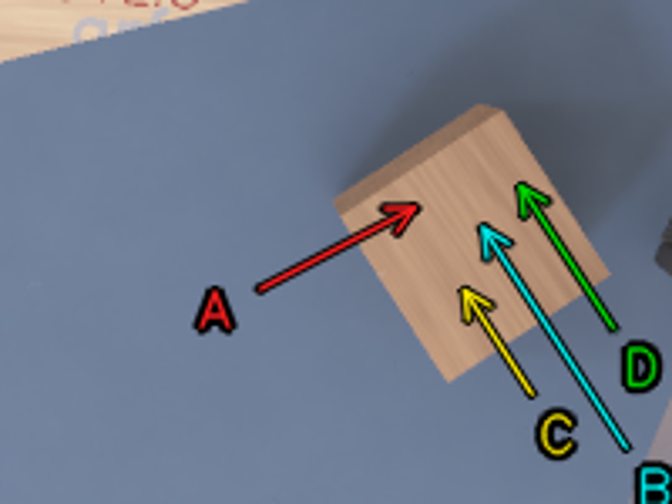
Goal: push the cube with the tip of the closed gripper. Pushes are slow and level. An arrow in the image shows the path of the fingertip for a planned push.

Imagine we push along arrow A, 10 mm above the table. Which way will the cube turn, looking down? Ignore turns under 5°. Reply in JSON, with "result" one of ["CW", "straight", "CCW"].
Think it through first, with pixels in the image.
The push goes from [259, 289] to [414, 208].
In the image, it goes mostly right.
The center of mass is at [464, 235]. Projected to the push's height, it's at [458, 230].
The push's line passes above the center of mass.
Pushing right, above the center of mass, turns it clockwise.
Answer: {"result": "CW"}
